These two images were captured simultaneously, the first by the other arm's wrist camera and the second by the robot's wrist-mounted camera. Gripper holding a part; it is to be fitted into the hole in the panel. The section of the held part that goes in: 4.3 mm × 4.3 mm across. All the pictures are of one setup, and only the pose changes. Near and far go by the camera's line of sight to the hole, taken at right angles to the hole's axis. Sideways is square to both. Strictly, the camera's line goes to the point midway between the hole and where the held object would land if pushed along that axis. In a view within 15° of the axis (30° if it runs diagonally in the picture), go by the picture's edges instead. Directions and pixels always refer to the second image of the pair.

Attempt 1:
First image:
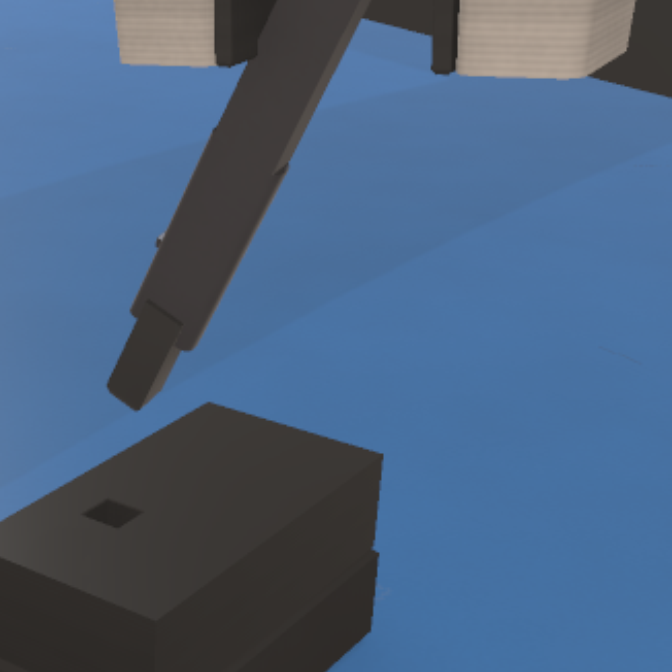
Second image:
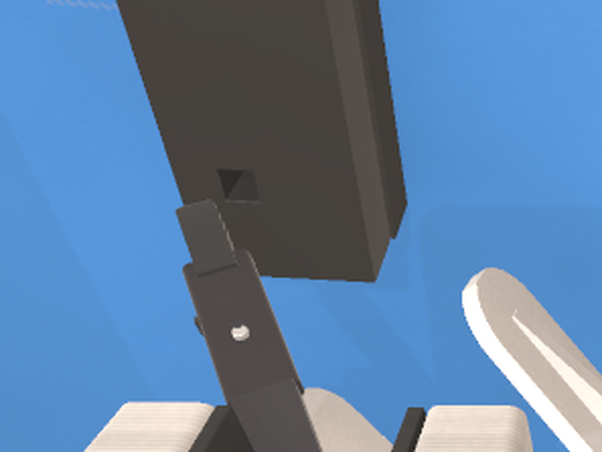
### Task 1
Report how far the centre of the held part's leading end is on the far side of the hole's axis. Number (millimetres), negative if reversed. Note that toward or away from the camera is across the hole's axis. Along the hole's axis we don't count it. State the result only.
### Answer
-2.3
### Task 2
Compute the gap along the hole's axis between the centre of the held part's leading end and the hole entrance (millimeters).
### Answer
12.5

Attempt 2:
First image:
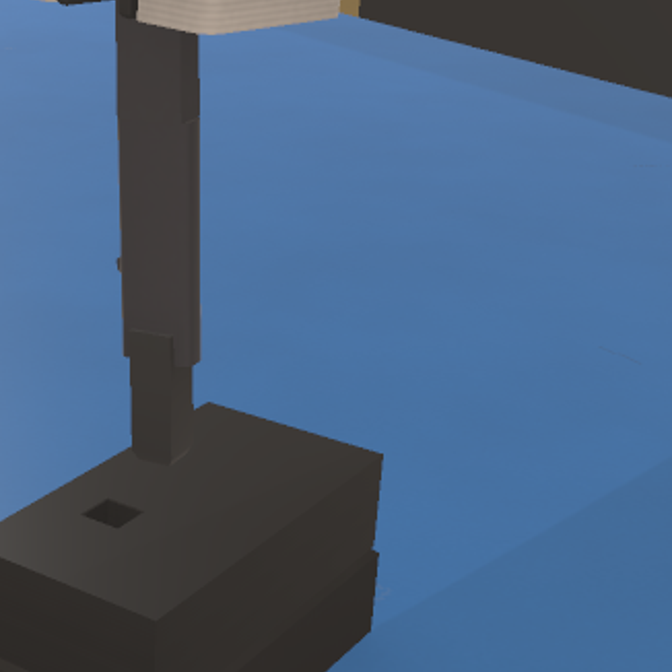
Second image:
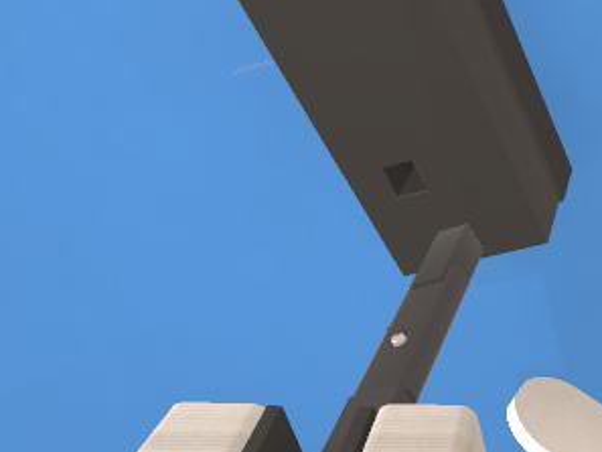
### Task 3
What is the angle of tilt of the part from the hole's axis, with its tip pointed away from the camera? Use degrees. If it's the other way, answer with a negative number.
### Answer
-2
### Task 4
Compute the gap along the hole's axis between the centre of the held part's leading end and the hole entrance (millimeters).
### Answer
11.2

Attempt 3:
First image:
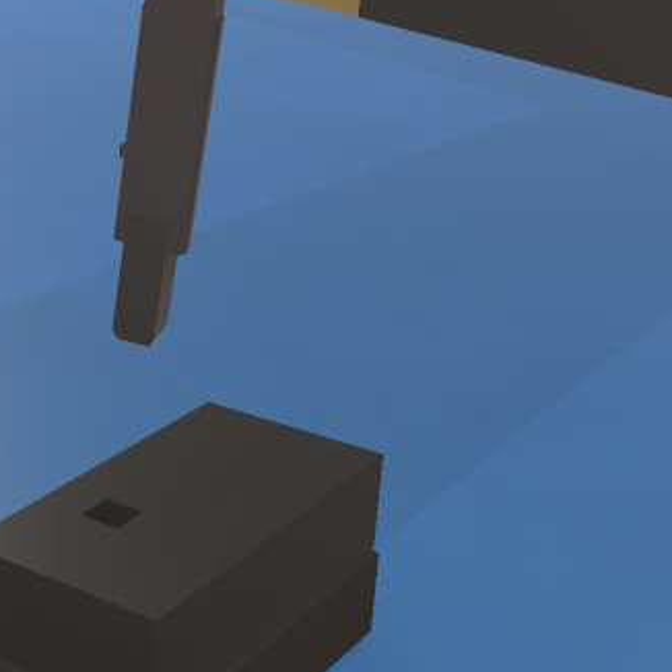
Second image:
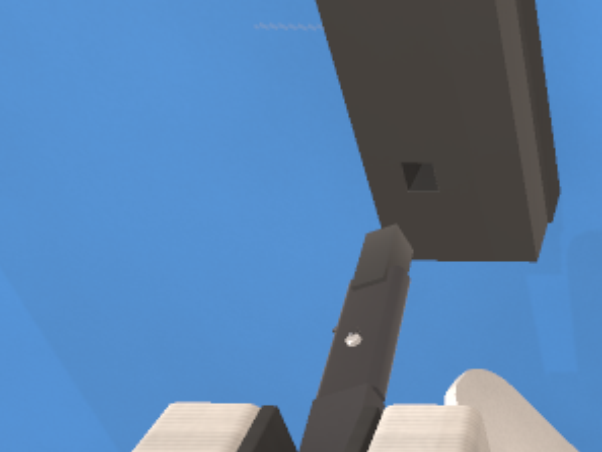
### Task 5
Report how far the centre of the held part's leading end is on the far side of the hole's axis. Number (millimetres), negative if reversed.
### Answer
-2.3
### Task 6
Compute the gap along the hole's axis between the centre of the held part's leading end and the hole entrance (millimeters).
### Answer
19.7

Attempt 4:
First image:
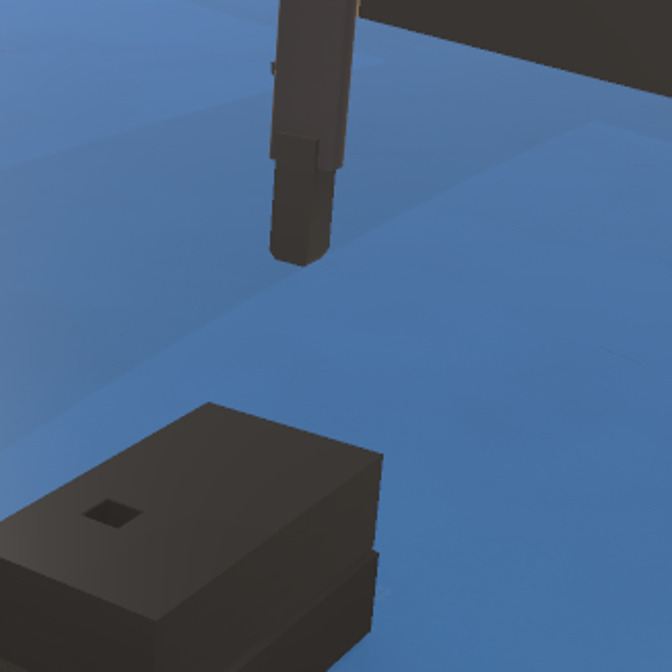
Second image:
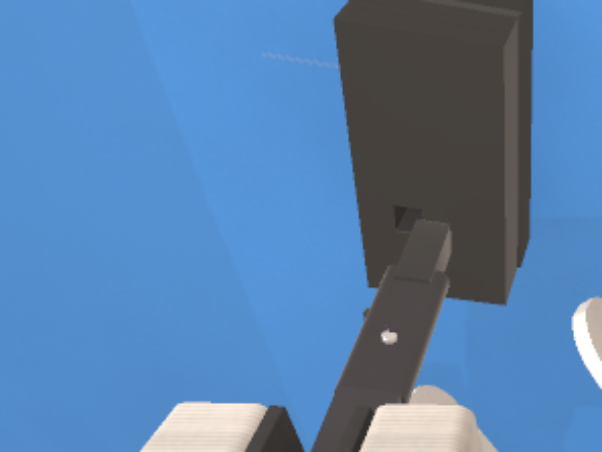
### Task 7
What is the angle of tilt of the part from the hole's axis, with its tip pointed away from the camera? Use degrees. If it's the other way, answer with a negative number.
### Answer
-1
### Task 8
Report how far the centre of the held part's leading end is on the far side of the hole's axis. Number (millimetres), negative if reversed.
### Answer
-18.9
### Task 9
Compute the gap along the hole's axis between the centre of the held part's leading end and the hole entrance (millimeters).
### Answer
26.3
